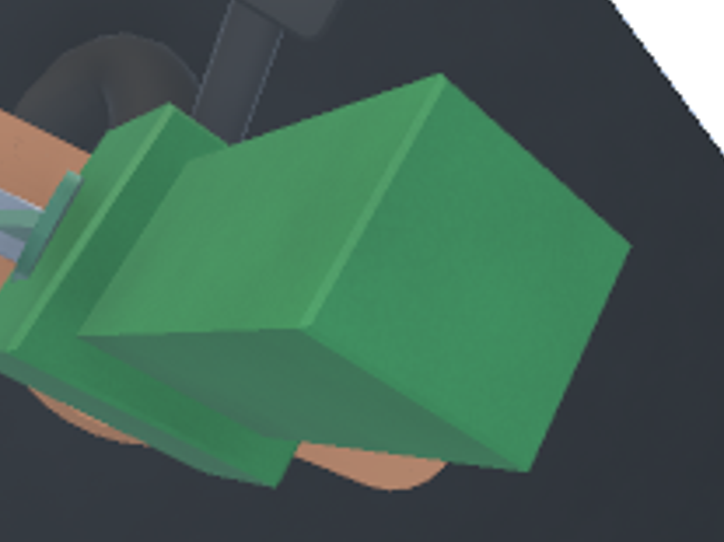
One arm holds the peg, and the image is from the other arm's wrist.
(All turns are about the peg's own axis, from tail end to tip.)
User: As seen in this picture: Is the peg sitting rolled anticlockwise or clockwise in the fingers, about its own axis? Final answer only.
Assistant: Clockwise
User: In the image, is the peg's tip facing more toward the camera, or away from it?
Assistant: Toward
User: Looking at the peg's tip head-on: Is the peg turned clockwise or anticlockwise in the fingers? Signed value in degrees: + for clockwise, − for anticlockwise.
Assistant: 4.3
